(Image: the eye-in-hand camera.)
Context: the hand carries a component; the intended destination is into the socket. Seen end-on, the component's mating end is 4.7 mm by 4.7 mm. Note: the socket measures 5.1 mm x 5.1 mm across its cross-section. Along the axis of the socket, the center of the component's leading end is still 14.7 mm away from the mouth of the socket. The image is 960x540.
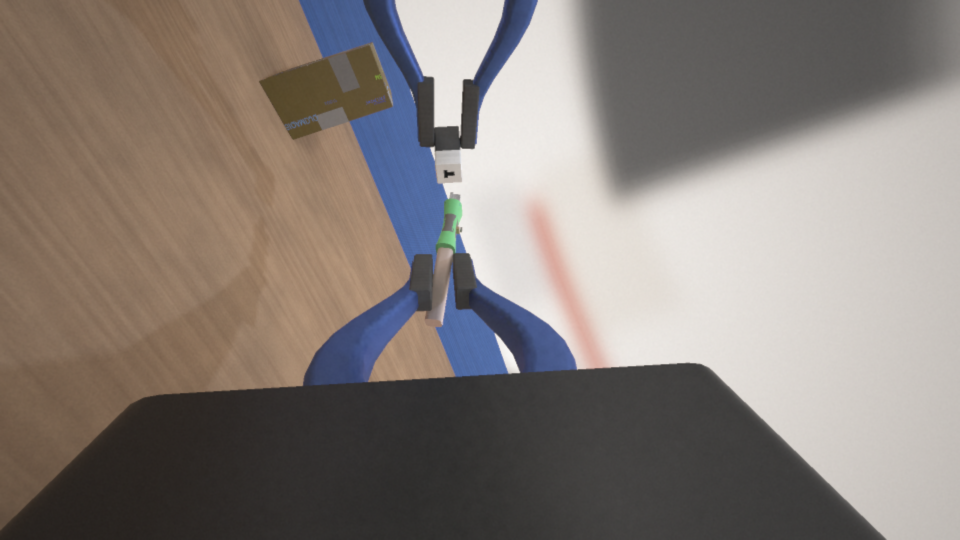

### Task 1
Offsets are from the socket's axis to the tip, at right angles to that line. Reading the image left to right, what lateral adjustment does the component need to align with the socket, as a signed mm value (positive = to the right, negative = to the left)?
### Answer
-2.6 mm
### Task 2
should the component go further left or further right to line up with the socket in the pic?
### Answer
further left
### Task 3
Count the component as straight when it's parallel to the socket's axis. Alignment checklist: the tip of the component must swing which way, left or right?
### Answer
left
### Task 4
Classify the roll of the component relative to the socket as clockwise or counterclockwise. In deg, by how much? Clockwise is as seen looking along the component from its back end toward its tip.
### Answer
Unclear from this view: somewhere between 4.0° clockwise and 28.0° counterclockwise. I'd look again from closer, or from another side.
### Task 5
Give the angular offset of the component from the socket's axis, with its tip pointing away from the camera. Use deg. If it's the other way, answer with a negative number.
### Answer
-0.4
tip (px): [455, 195]
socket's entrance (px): [449, 173]
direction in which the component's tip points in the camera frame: [0.09, -0.85, 0.52]
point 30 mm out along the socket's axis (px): [451, 221]
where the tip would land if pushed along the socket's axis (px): [454, 173]
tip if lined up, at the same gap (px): [450, 195]
